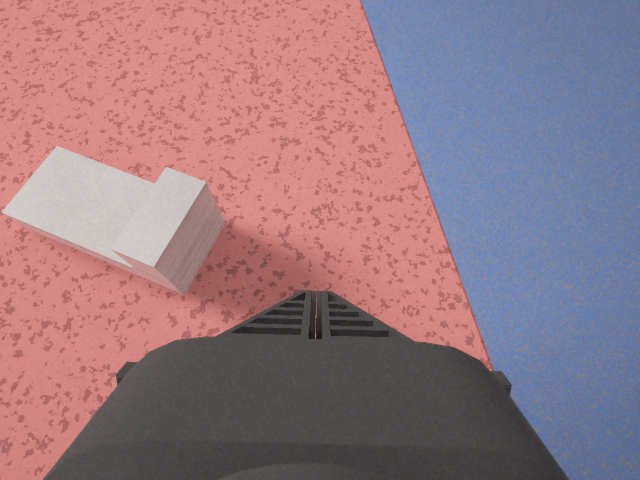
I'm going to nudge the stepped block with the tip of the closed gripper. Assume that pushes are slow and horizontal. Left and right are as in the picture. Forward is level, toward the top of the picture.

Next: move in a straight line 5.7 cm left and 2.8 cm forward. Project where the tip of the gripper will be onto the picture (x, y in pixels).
[176, 227]

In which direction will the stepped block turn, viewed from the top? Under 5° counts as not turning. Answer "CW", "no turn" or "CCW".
no turn
